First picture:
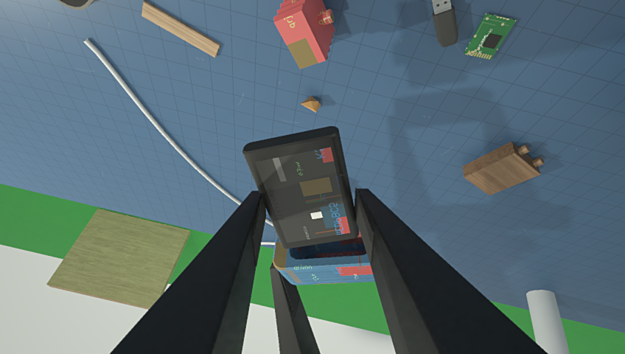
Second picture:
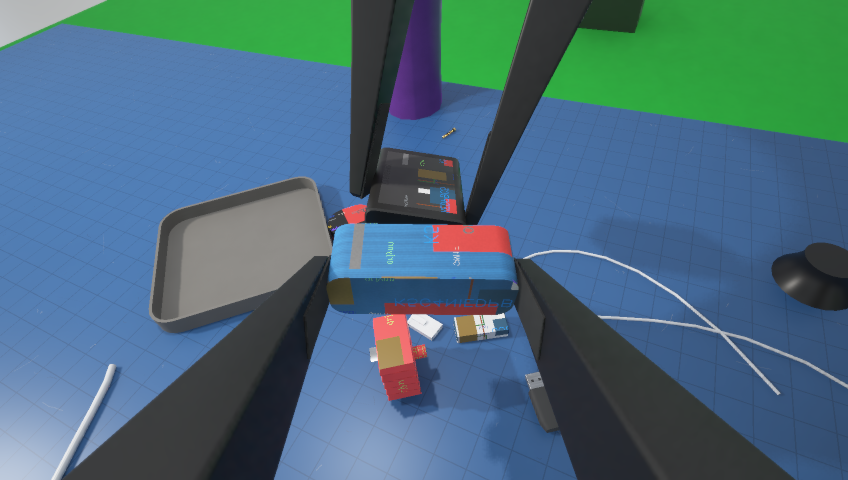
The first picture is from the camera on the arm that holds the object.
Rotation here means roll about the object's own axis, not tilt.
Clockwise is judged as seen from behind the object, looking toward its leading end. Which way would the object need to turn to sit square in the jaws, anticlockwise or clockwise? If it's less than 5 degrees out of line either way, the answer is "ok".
ok
